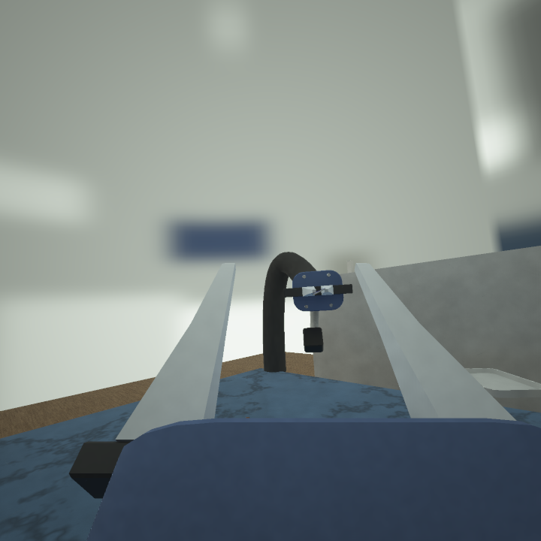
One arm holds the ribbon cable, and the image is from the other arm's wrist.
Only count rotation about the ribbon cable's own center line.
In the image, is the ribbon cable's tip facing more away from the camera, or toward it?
toward
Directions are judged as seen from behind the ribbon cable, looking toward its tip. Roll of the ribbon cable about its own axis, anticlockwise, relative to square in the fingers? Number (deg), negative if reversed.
-23
